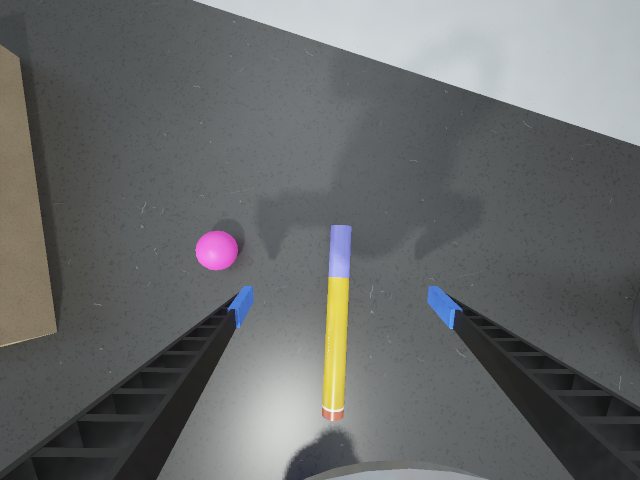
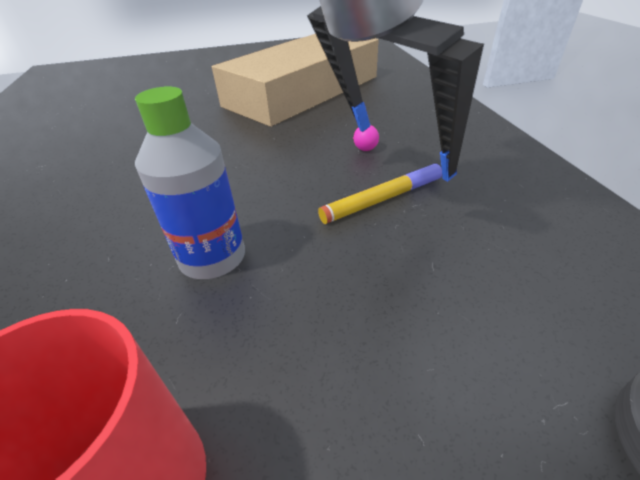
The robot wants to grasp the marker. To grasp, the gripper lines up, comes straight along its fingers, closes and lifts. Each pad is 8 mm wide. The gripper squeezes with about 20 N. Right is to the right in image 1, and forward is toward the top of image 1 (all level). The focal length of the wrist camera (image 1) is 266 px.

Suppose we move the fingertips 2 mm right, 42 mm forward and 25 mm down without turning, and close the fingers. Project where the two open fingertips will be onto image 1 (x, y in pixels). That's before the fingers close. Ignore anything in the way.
(266, 232) and (414, 232)

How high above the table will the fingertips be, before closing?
23 mm

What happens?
The fingers miss it, and close on air.

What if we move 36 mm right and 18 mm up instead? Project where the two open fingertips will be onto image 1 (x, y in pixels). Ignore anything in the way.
(309, 296) and (504, 297)

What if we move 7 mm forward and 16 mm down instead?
(259, 281) and (417, 282)

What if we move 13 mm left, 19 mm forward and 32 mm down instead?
(247, 265) and (392, 265)

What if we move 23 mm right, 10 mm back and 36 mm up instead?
(281, 320) and (506, 321)

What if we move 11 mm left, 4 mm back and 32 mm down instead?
(250, 296) and (396, 296)

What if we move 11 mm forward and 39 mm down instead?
(266, 275) and (406, 275)

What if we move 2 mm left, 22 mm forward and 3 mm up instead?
(250, 259) and (425, 259)

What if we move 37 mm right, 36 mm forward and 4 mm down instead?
(312, 237) and (479, 238)
